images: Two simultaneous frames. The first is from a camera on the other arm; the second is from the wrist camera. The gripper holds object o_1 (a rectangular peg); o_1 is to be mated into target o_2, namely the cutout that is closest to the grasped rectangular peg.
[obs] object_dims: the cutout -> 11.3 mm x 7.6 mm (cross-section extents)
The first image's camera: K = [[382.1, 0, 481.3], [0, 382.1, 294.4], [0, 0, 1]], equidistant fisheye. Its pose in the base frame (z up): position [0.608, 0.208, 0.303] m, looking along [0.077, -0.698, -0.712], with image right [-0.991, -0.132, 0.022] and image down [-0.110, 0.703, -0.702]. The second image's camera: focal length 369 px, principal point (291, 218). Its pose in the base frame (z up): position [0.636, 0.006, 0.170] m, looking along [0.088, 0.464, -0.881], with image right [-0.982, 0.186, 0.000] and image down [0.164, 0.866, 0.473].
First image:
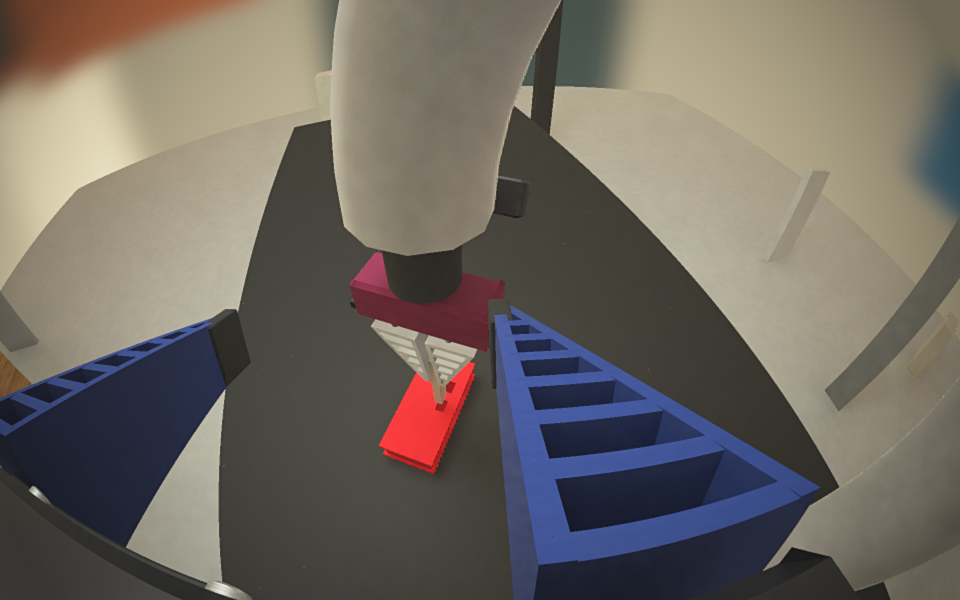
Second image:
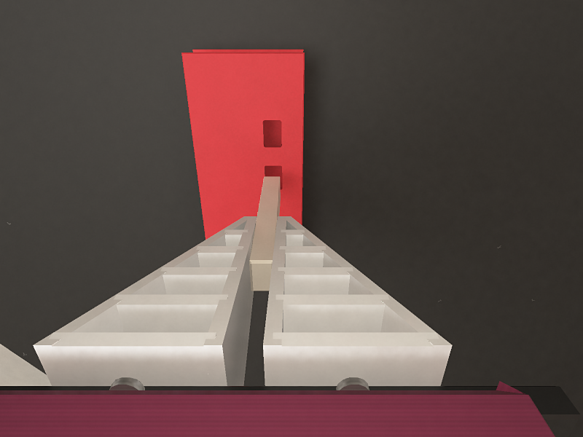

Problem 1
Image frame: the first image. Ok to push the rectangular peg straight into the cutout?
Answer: Yes. It's lined up and straight, so push it straight in.
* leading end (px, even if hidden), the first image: (440, 398)
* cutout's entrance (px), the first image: (441, 405)
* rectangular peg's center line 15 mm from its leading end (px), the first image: (439, 388)
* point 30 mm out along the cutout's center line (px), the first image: (438, 387)
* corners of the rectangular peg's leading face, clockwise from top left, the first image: (439, 392), (446, 394), (441, 404), (435, 402)
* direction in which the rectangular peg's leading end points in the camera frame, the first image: [-0.02, 0.70, 0.71]
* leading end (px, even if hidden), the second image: (272, 187)
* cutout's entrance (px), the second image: (273, 177)
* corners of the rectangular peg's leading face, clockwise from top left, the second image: (264, 176), (279, 176), (279, 198), (265, 198)
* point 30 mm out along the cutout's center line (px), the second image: (270, 209)
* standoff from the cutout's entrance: 12 mm
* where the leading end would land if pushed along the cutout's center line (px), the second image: (273, 176)
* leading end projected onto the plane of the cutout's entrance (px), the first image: (441, 405)
